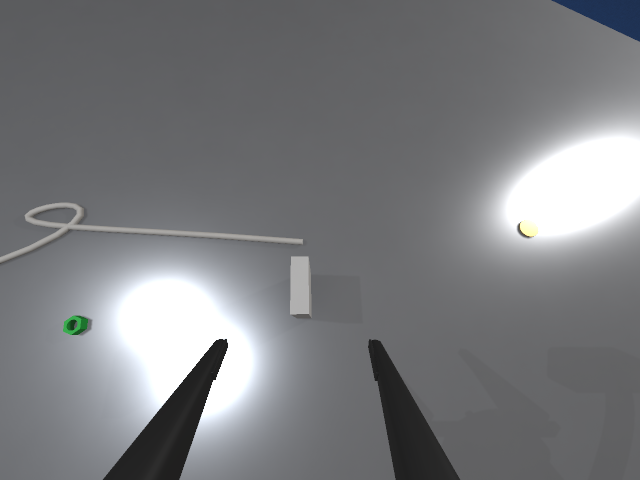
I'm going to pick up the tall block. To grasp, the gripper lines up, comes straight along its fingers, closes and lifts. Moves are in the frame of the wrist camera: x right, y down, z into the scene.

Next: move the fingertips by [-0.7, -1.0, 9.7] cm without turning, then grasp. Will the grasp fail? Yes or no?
No
